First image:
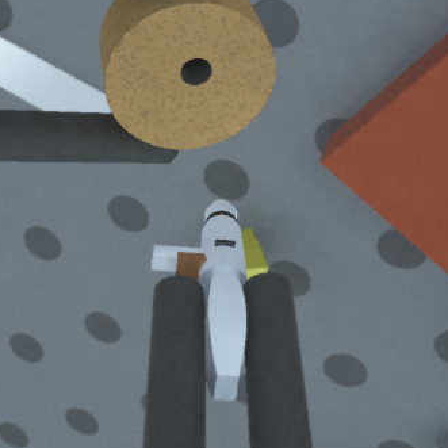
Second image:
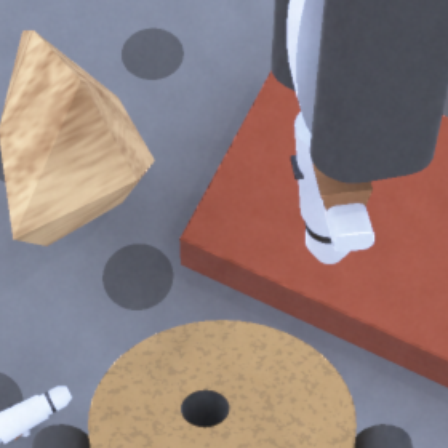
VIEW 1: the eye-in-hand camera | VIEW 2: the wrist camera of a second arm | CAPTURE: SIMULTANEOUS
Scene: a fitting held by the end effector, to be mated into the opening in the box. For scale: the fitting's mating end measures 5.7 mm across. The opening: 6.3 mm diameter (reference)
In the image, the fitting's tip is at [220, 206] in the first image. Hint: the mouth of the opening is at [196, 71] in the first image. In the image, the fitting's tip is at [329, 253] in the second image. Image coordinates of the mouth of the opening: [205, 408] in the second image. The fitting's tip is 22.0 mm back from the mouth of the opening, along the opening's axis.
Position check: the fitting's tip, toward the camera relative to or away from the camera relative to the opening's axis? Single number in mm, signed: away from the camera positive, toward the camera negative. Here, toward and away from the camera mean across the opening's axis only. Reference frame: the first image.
15
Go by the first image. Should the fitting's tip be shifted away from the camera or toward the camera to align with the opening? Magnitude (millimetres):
15 mm toward
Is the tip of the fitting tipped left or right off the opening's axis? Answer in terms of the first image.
Right
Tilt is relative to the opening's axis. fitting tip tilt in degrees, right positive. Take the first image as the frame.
8
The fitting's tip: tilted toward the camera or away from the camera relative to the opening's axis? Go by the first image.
Away
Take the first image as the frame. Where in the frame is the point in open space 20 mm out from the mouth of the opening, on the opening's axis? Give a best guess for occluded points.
[215, 132]
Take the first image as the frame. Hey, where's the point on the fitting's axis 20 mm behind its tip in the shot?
[223, 282]
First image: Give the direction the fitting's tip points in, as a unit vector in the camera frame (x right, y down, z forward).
[-0.03, -0.45, 0.89]
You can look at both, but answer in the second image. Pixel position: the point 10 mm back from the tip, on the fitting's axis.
[330, 194]
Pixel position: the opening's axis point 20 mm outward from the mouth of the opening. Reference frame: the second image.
[203, 288]
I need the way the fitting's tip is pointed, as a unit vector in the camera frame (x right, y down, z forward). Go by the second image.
[0.06, 0.73, 0.68]
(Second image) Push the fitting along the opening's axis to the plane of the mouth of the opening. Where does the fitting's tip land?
[319, 385]
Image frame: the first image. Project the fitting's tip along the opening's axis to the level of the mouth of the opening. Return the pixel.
[200, 134]
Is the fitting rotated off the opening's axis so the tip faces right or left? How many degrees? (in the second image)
3 degrees right
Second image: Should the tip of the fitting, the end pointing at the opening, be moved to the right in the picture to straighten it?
No
